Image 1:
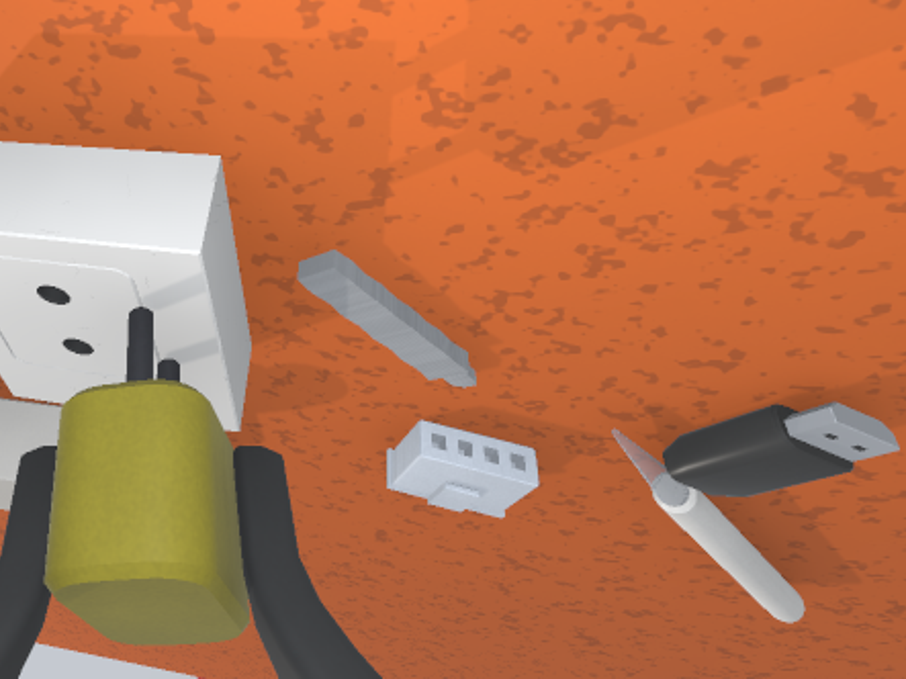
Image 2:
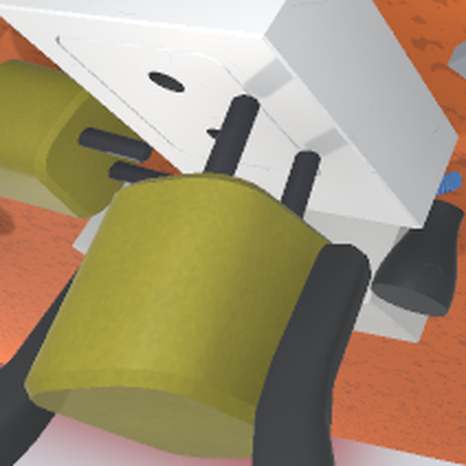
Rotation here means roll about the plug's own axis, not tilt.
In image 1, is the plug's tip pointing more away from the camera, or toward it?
Away

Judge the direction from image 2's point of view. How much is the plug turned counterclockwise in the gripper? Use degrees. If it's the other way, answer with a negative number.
+14

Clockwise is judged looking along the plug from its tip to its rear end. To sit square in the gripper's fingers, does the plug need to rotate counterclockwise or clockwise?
Counterclockwise

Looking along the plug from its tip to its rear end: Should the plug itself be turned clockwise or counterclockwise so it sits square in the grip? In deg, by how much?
14° counterclockwise

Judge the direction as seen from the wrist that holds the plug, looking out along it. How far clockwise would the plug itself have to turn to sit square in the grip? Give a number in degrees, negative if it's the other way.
+14
